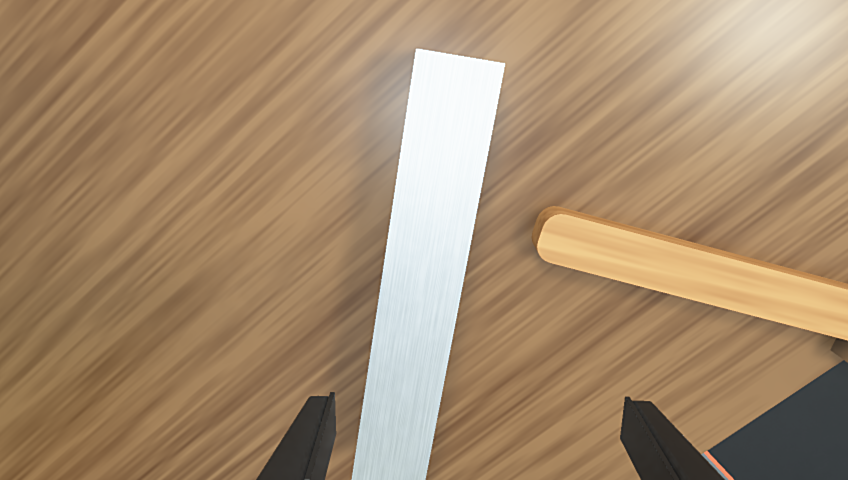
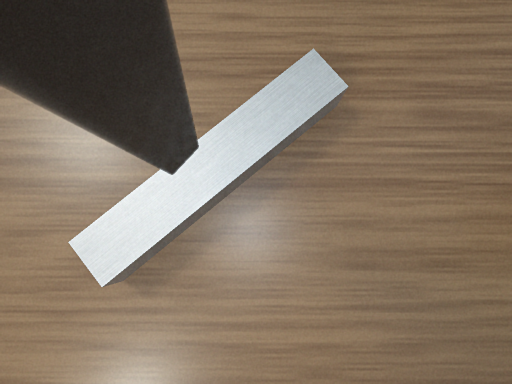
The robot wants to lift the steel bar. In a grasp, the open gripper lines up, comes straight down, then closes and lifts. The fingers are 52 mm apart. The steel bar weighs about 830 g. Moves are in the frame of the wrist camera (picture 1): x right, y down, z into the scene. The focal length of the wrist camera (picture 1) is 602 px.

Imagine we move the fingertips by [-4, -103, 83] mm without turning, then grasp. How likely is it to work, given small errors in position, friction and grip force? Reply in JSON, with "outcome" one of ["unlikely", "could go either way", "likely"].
{"outcome": "unlikely"}
